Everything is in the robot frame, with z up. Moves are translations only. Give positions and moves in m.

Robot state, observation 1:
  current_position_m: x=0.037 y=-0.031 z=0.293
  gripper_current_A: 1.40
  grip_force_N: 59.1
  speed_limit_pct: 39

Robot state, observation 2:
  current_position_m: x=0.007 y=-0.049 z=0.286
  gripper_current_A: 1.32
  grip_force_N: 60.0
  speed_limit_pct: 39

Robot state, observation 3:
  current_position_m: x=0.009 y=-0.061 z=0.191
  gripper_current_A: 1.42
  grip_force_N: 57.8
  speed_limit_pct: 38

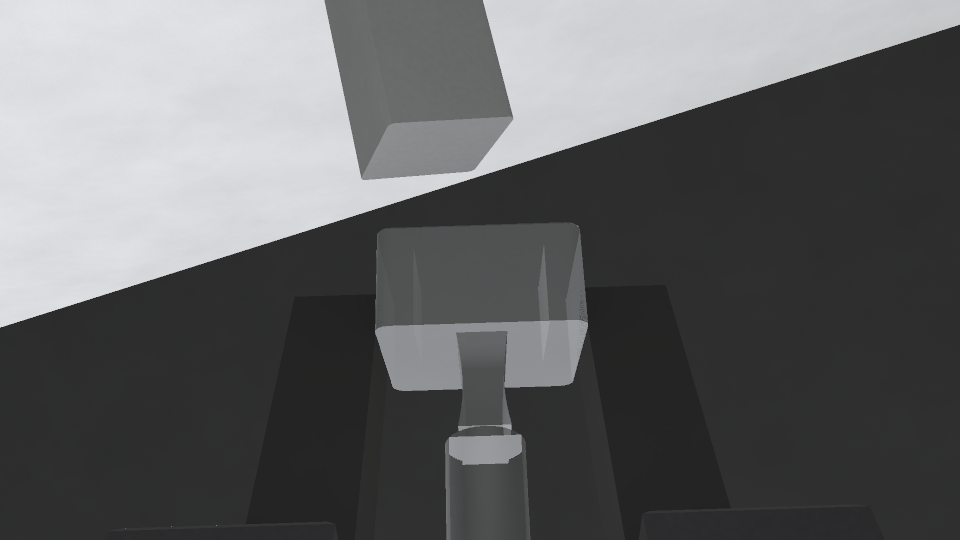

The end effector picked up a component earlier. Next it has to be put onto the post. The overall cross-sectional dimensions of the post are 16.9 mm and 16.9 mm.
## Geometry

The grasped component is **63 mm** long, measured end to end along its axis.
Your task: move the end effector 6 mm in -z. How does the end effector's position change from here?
x=0.000 y=0.000 z=-0.006

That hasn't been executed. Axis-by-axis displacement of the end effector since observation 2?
x=0.002 y=-0.012 z=-0.095

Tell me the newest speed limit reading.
38%
